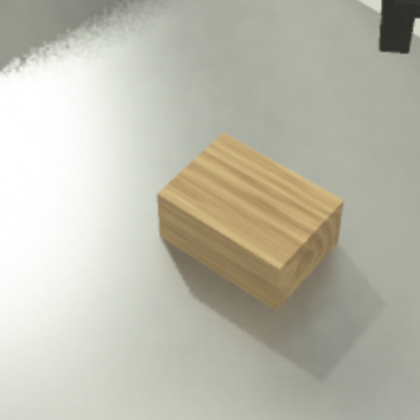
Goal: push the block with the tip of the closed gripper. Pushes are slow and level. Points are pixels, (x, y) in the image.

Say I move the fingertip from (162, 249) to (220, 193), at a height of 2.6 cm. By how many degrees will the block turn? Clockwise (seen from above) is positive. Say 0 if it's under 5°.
35
